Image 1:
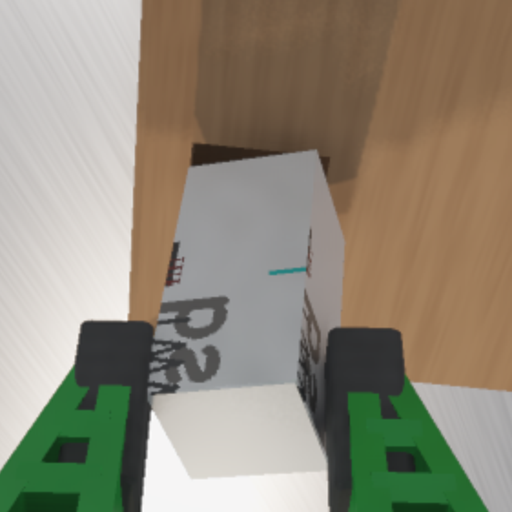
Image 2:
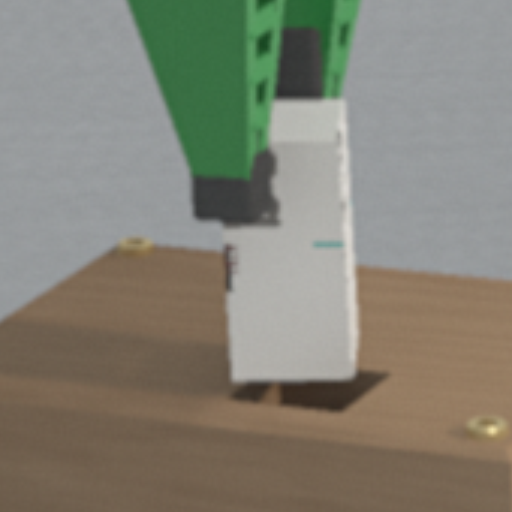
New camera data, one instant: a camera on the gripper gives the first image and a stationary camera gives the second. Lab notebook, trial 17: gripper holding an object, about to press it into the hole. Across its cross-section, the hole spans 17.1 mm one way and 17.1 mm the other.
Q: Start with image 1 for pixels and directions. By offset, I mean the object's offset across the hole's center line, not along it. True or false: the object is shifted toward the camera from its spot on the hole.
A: True

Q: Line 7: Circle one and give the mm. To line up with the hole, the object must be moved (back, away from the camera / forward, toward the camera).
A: Back, away from the camera, 2.4 mm

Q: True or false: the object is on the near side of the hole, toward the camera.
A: True

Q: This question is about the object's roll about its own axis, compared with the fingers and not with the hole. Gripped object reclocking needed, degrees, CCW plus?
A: -17°

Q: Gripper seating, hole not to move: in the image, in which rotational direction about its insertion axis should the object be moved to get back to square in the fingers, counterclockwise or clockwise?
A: Clockwise

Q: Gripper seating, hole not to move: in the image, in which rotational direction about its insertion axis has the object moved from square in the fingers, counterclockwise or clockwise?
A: Counterclockwise

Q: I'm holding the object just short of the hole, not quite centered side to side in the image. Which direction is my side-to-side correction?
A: Leftward.

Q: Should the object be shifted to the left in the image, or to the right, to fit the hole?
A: It should be shifted to the left.

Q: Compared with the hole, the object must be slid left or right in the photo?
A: Left

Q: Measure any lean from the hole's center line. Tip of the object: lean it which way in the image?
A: Left

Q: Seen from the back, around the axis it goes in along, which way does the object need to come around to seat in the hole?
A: Clockwise

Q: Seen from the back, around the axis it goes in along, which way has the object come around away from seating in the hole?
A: Counterclockwise

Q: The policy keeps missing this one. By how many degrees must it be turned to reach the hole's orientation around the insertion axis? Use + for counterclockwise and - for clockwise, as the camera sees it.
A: -21°
